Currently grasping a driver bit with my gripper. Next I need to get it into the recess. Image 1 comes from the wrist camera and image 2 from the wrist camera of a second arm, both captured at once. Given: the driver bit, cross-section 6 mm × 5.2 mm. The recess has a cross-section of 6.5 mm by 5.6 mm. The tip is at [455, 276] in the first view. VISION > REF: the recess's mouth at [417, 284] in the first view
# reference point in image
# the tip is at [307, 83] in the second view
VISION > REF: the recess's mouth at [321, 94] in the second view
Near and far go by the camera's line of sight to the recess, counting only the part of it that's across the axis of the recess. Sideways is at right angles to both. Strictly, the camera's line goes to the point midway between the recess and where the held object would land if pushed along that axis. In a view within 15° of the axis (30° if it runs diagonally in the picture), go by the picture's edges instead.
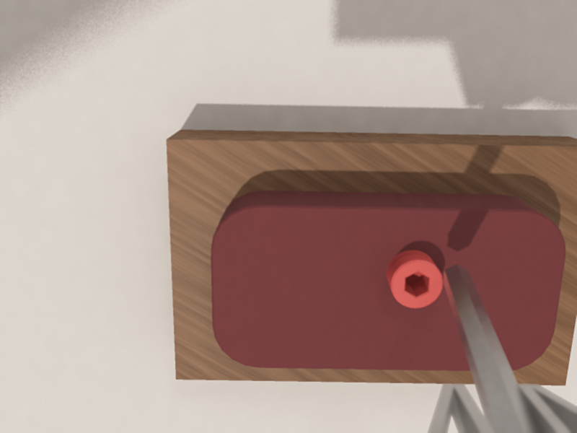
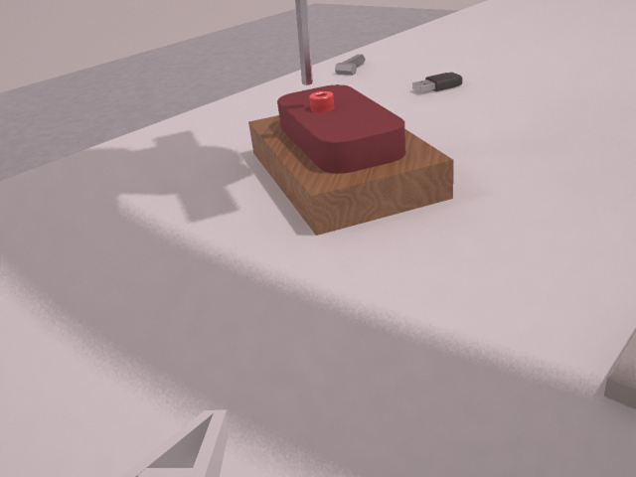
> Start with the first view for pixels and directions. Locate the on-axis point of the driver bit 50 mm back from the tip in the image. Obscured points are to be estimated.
[502, 402]

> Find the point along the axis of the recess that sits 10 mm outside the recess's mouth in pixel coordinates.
[426, 302]

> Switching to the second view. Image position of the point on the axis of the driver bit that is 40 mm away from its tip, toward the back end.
[301, 2]

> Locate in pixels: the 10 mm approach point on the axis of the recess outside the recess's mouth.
[319, 75]

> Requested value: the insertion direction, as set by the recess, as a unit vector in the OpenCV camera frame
[0.10, 0.86, 0.50]

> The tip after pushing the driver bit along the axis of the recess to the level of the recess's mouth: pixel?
[308, 92]

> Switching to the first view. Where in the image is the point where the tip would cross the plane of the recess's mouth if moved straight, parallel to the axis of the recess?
[450, 268]

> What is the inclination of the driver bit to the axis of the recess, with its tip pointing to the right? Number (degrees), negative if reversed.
6

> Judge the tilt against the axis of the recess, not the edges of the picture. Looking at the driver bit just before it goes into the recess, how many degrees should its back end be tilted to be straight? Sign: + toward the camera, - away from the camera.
-4°

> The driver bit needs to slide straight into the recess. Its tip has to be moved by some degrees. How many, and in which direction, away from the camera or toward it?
4 degrees, toward the camera.

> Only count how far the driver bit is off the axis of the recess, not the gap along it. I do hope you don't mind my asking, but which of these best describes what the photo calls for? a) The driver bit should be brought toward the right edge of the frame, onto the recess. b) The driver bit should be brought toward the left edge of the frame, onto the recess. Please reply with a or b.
b

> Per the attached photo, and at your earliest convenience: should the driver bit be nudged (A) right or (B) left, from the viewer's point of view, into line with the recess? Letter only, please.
B

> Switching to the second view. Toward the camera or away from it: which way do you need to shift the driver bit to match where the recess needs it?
Toward

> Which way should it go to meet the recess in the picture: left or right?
Right

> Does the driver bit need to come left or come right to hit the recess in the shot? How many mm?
Right, 6.3 mm
